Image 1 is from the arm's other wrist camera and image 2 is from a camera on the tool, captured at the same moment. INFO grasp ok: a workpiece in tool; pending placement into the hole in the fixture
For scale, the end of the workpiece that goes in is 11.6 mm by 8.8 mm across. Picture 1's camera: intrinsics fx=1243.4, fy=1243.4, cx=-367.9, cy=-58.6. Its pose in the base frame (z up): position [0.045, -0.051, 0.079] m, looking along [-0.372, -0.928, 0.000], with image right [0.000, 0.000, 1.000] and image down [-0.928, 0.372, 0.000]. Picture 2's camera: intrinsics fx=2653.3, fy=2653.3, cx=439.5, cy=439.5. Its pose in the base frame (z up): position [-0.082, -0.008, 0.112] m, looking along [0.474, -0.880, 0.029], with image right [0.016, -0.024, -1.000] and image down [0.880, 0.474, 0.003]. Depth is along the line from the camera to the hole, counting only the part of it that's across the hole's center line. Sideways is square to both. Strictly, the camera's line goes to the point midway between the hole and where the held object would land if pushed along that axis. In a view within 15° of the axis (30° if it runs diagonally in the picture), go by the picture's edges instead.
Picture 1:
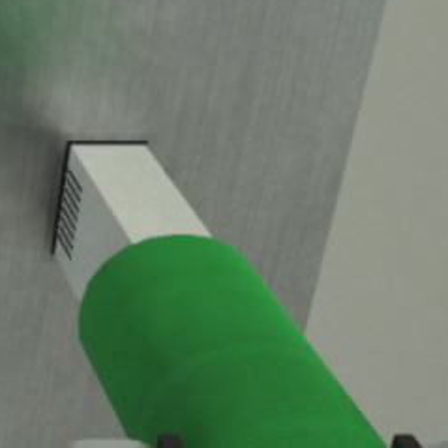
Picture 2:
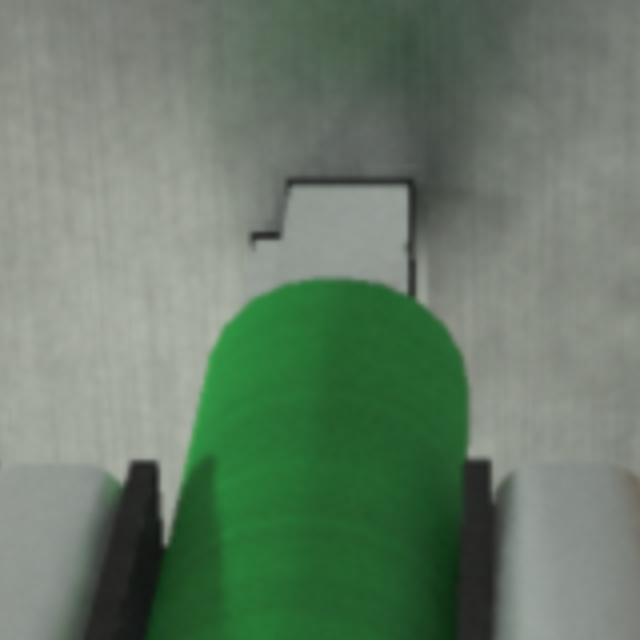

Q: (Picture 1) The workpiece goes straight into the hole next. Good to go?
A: Yes. It's lined up and straight, so slide it straight in.
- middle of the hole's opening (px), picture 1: (97, 198)
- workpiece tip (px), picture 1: (98, 199)
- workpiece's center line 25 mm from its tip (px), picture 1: (218, 395)
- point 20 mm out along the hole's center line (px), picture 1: (189, 347)
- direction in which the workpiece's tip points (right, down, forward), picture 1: [0.00, -0.37, 0.93]
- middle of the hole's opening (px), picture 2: (353, 275)
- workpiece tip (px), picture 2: (353, 276)
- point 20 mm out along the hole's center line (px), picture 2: (332, 440)
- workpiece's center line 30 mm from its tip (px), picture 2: (320, 542)
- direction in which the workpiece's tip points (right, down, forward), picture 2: [0.02, -0.48, 0.88]
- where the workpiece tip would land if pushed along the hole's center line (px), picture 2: (353, 275)
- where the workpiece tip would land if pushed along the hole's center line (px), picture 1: (97, 198)
